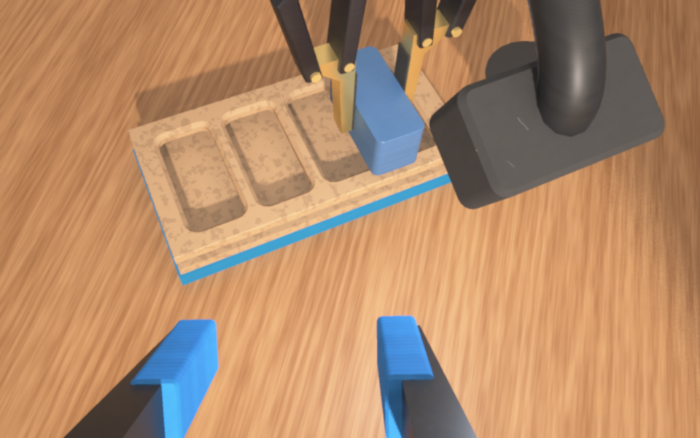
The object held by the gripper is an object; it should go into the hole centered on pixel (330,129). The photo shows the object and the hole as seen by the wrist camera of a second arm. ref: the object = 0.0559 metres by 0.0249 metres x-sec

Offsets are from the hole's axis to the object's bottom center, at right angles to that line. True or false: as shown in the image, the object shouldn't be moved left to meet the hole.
False

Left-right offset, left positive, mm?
-21.4 mm

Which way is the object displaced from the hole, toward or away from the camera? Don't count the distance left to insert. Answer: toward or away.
toward

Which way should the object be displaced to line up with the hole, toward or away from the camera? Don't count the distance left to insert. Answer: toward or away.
away

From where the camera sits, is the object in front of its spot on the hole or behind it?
in front
